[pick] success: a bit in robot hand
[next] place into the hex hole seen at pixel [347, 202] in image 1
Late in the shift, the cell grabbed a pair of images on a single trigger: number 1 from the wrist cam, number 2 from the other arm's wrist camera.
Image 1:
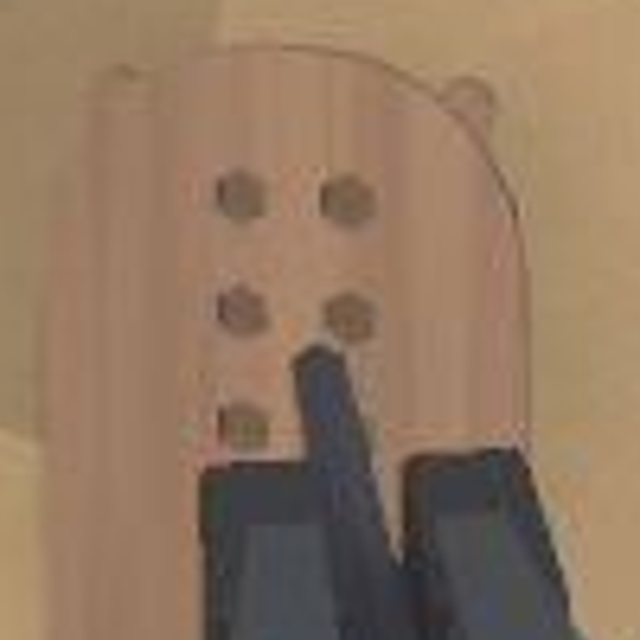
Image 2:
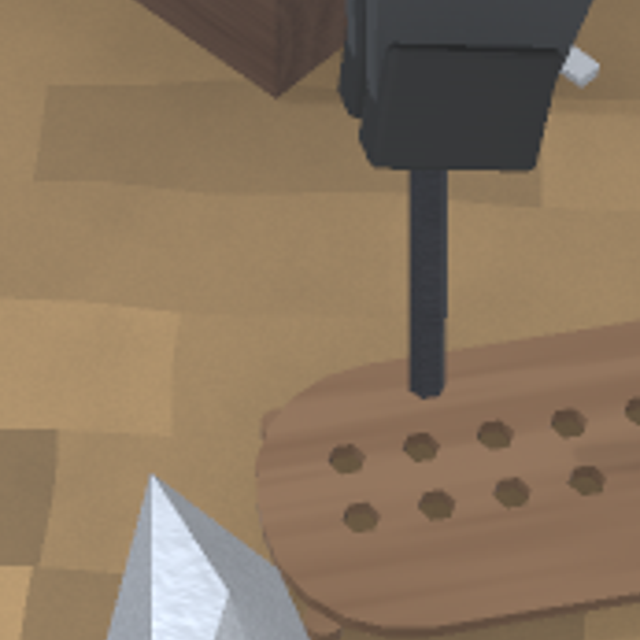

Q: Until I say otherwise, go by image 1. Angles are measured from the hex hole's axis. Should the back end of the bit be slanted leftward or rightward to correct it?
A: It should be slanted leftward.
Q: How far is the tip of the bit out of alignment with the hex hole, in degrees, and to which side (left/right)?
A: 18 degrees, left
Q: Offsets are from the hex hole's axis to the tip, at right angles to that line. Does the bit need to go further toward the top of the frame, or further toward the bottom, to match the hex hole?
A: Further toward the top
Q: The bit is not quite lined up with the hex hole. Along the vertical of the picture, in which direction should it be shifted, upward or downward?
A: Upward
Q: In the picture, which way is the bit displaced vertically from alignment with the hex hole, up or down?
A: Down
